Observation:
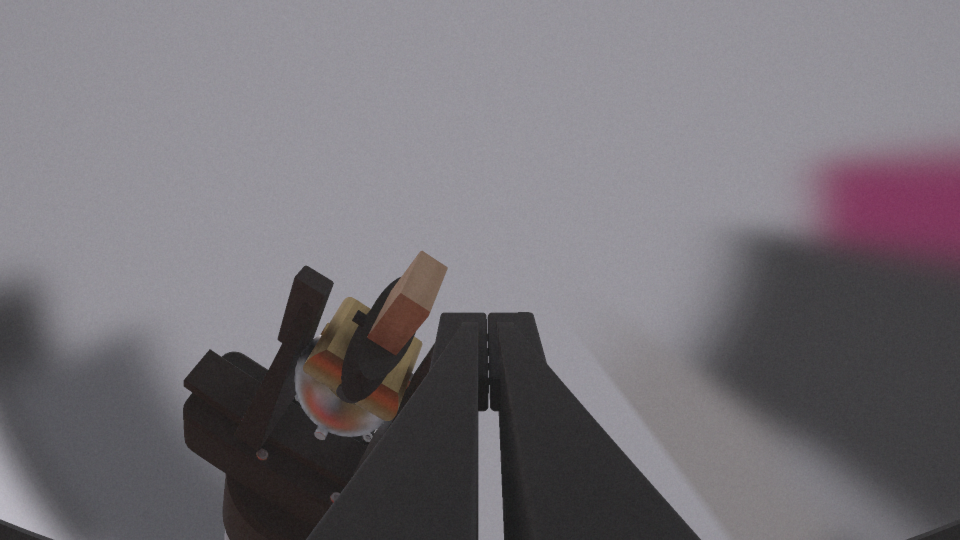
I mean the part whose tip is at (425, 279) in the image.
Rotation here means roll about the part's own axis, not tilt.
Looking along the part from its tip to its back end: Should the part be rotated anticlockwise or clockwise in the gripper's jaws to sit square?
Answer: clockwise
